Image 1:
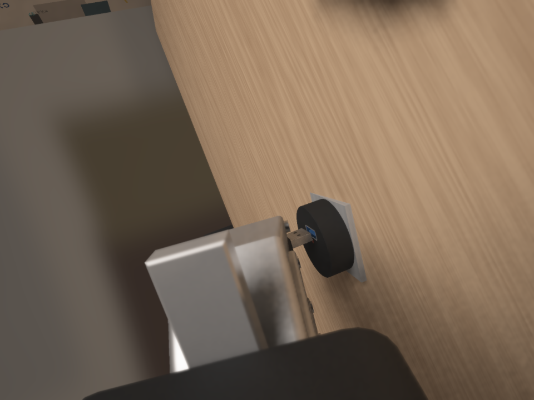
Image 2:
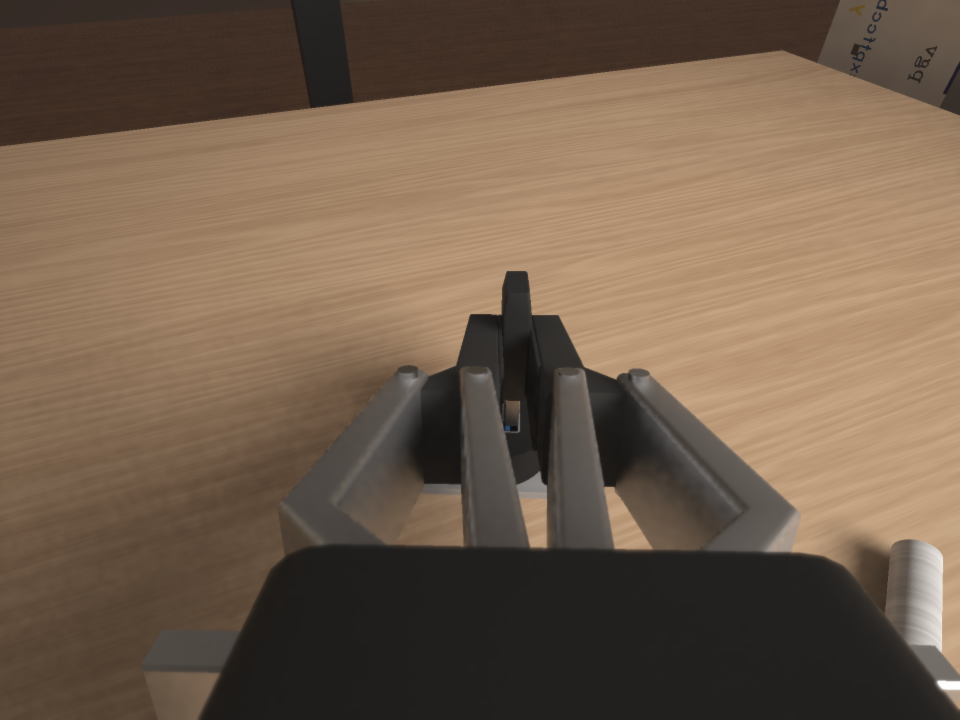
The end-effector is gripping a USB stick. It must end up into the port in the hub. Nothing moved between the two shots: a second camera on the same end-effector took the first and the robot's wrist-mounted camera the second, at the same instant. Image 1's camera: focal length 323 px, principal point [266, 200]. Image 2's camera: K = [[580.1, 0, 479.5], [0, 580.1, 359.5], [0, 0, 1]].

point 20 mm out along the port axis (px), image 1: [277, 245]
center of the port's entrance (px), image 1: [311, 232]
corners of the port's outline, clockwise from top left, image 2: [503, 404], [517, 405], [518, 431], [503, 431]
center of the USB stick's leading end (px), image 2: [510, 412]
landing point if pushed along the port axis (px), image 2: [510, 418]
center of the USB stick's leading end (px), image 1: [307, 234]
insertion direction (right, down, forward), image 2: [-0.01, 0.78, 0.62]
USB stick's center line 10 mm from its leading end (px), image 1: [290, 240]
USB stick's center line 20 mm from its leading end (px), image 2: [513, 366]

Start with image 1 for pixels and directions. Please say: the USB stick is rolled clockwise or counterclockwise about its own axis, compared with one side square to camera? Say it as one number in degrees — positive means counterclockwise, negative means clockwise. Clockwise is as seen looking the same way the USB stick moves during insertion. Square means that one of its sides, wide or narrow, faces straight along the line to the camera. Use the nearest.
-22
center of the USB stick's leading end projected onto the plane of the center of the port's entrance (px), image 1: [311, 232]
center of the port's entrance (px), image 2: [510, 417]
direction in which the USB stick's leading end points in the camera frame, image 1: [0.91, -0.33, 0.23]
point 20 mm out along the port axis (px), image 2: [513, 370]

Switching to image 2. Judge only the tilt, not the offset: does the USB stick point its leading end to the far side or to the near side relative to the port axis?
far side

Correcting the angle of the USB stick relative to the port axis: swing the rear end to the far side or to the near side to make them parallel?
far side

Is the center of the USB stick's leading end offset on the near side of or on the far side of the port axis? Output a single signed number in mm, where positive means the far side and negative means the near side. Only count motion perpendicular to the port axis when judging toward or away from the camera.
-0.1
